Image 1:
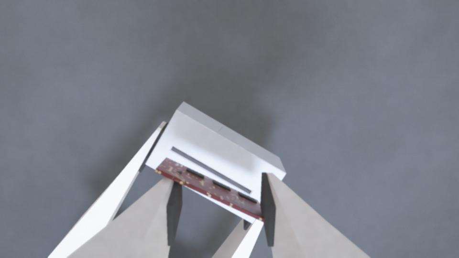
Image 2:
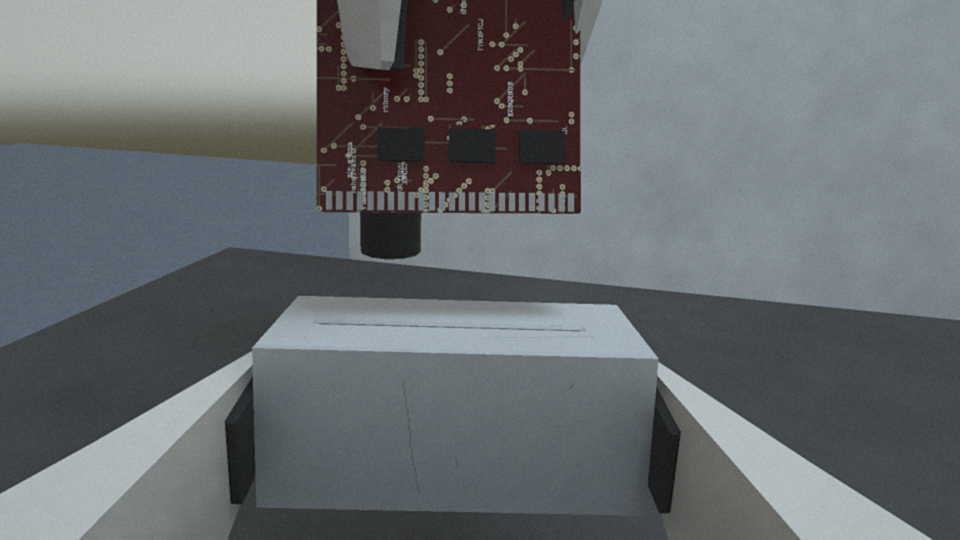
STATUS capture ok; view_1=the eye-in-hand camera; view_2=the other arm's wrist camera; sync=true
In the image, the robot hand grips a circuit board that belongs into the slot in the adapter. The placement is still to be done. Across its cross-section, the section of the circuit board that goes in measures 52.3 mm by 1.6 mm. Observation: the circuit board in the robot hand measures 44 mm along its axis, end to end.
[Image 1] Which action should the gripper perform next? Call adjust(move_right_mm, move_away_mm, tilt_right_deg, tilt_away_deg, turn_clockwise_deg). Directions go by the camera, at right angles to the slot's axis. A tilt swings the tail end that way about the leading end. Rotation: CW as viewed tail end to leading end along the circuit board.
adjust(-0.7, 3.0, -3, 12, 5)
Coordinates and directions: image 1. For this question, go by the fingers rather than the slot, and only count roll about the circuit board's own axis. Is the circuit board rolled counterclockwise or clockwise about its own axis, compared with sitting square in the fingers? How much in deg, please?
25° clockwise
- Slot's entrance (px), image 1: [211, 170]
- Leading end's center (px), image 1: [211, 180]
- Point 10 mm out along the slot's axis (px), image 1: [210, 176]
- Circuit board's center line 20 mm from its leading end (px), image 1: [213, 186]
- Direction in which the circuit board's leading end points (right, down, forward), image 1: [-0.08, -0.02, 1.00]
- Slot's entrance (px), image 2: [450, 325]
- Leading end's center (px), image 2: [450, 212]
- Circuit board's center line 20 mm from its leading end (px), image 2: [450, 112]
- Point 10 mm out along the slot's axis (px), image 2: [451, 276]
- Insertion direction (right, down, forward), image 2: [-0.03, 0.98, 0.21]
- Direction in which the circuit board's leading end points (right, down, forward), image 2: [0.00, 1.00, -0.01]
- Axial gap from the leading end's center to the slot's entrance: 22.3 mm
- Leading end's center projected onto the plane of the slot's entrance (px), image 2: [447, 321]
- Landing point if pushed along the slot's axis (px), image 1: [213, 166]
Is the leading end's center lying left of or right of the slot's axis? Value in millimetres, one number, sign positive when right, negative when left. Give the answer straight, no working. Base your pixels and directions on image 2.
-0.5
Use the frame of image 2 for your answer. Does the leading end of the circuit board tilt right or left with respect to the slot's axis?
Right
